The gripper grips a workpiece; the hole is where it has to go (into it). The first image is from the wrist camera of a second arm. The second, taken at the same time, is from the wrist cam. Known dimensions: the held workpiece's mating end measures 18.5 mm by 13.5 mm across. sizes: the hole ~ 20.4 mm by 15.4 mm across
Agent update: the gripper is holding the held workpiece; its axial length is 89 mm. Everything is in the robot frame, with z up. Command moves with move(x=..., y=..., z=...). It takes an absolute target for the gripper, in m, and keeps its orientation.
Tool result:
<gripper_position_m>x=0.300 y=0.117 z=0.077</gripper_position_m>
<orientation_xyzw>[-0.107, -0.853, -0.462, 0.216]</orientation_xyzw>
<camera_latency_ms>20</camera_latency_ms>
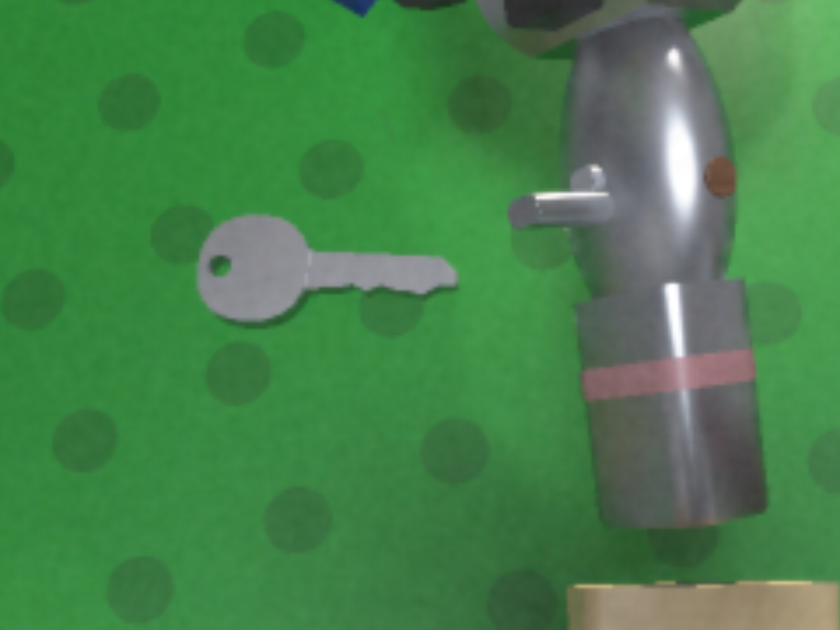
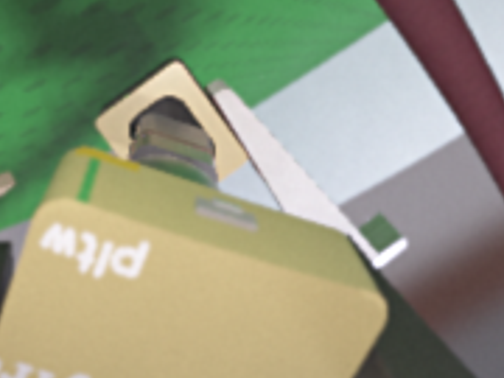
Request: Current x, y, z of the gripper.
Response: x=0.300 y=0.117 z=0.077
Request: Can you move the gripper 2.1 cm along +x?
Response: move(x=0.321, y=0.117, z=0.077)
